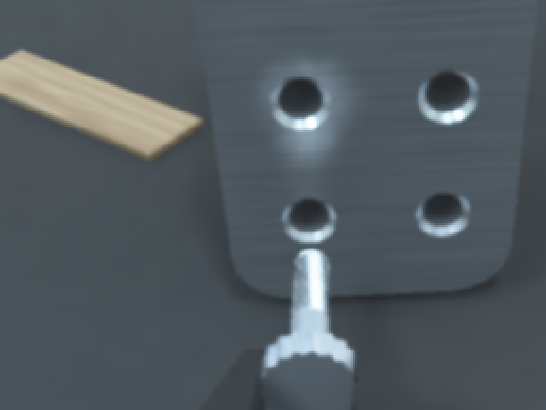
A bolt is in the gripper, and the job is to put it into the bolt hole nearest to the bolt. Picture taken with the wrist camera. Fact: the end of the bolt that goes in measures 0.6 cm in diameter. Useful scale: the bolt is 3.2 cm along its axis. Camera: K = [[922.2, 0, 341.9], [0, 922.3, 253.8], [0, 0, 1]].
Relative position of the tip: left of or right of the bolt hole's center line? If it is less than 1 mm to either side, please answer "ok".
ok

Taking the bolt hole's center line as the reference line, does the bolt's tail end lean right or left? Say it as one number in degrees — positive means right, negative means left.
-1

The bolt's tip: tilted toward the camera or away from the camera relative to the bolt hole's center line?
Away

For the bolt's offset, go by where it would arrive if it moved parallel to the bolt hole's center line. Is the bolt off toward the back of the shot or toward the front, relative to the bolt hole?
Toward the back

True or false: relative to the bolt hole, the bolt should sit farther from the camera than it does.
False

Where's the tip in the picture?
(311, 263)

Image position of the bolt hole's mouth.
(309, 220)

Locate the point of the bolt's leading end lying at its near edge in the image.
(311, 249)

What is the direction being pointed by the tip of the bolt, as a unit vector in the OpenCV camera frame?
[-0.02, -0.56, 0.83]

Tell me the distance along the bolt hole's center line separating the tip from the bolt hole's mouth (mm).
8 mm

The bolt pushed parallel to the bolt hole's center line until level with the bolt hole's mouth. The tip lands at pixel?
(311, 236)
